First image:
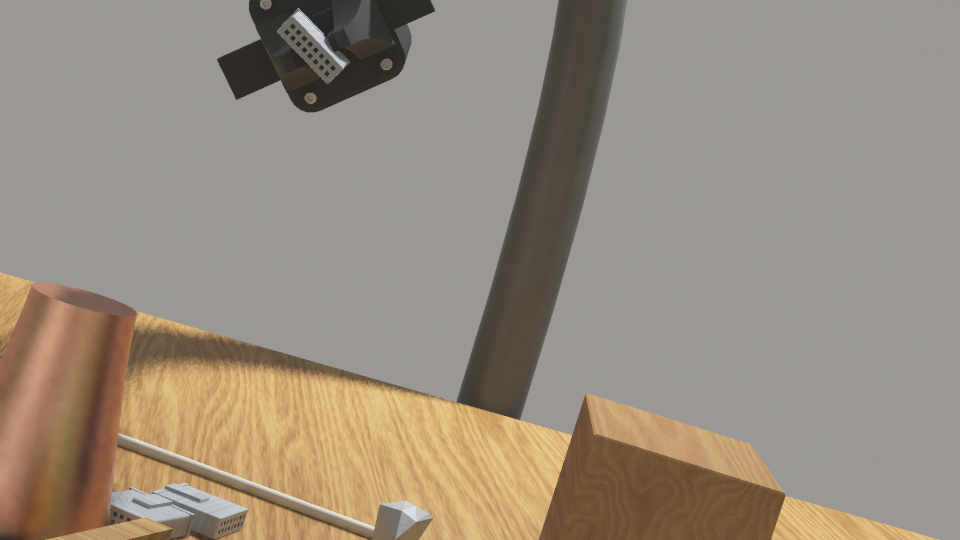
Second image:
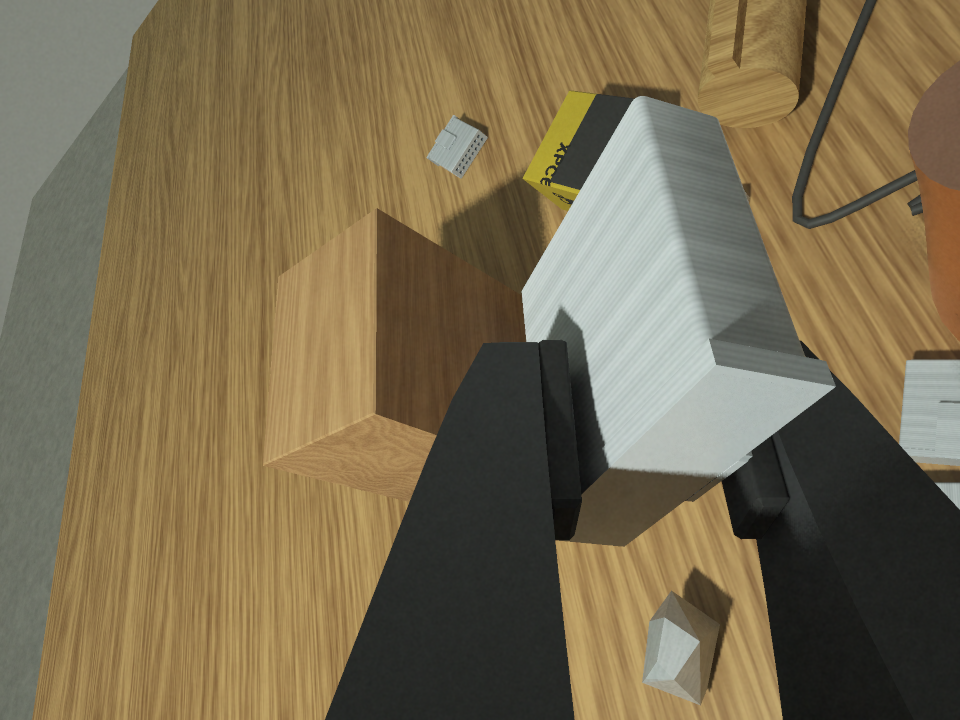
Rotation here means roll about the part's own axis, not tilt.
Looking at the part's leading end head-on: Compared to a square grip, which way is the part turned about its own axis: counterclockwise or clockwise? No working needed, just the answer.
counterclockwise
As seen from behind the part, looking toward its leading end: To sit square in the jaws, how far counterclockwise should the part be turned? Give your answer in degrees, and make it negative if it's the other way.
19
